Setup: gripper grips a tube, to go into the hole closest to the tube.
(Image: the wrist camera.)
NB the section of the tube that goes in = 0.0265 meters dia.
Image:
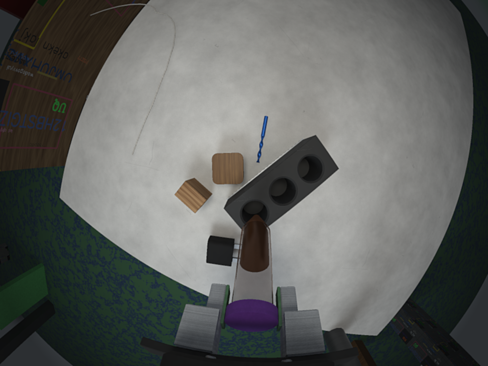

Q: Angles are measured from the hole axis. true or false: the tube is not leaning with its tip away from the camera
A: true
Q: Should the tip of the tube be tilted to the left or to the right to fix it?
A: The tip should be tilted to the left.
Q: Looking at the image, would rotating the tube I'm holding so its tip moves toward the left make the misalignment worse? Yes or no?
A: No
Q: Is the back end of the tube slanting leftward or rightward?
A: It slants leftward.
